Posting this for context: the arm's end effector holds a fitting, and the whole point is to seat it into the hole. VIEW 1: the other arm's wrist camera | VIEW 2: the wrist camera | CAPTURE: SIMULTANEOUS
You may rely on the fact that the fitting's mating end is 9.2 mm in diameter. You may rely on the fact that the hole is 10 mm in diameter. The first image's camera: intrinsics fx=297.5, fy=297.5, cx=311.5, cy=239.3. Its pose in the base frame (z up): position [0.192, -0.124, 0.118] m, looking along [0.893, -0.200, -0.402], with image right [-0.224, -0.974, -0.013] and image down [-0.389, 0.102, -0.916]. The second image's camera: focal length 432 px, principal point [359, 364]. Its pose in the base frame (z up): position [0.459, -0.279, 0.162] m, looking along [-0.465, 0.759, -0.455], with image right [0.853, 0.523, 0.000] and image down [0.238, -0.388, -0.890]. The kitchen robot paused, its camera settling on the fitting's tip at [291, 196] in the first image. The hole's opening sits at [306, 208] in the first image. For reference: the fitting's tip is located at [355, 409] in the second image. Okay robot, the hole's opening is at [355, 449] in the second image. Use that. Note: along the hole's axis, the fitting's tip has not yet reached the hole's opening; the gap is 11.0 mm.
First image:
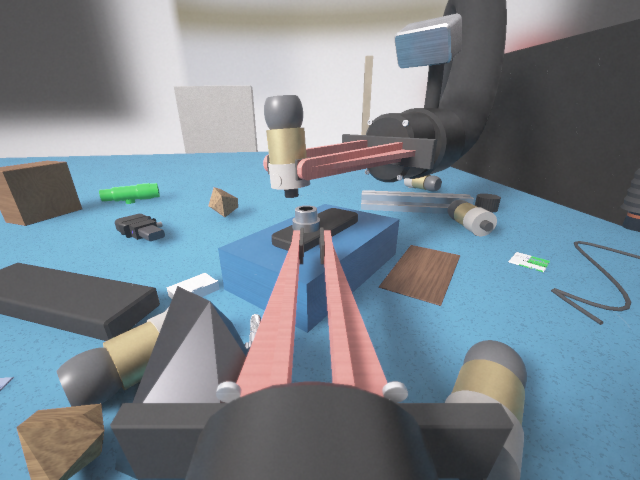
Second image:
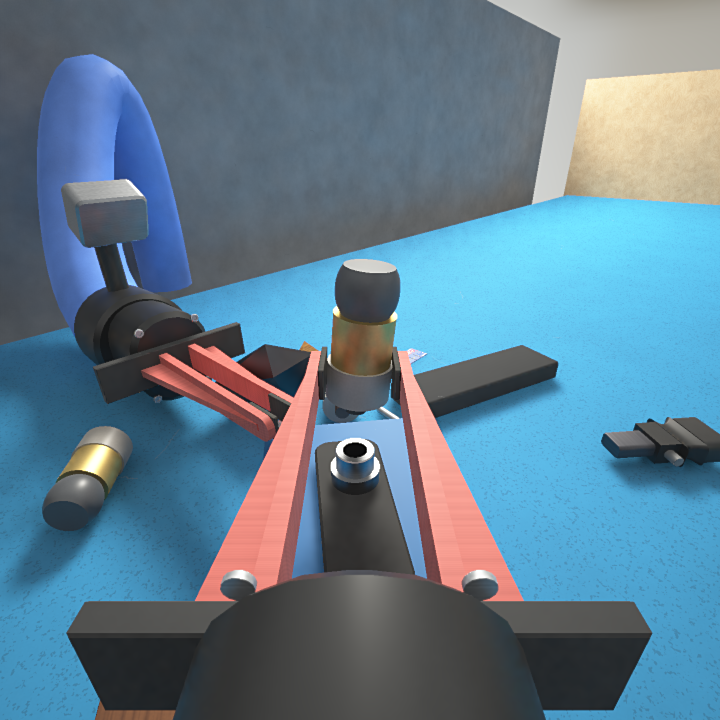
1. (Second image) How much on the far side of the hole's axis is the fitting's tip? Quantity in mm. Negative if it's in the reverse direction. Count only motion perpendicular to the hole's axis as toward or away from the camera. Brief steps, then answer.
The second image: lower end at [355, 409], hole at [355, 449]
The first image: lower end at [291, 196], hole at [306, 208]
Let g be the gap along the axis, d the offset away from the second image's camera, and s the offset to the right in the second image
s ≈ 0.4 mm
In the second image it looks 16.2 mm out along the axis: 0.78 g + 0.62 d = 16.2
In the first image it looks 8.0 mm out along the axis: 0.95 g - 0.21 d + 0.22 s = 8.0
Solving: g = 11.0 mm, d = 12.2 mm
Answer: 12.2
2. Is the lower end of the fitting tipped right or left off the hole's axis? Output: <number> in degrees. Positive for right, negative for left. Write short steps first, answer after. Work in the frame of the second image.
Lower end at [355, 409]
50 mm back along its center line: [367, 291]
If it were straight, that would be at [355, 290]
The difference has a component of 12.1 px right
At about 2.81 px/mm, that's 12.1 / 2.81 = 4.3 mm
Its top leans asin(4.3 / 50) = 5° that way, so its lower end points left
Answer: -5
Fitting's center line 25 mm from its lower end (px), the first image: [288, 157]
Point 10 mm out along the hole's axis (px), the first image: [305, 194]
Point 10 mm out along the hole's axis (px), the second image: [355, 428]
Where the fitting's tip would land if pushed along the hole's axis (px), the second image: [355, 431]
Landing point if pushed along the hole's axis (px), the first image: [292, 212]
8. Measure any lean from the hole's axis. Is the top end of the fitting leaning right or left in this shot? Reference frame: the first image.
Left.
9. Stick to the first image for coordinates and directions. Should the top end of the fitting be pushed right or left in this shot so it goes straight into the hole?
Right.
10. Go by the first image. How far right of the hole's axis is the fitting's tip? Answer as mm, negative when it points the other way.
-9.3
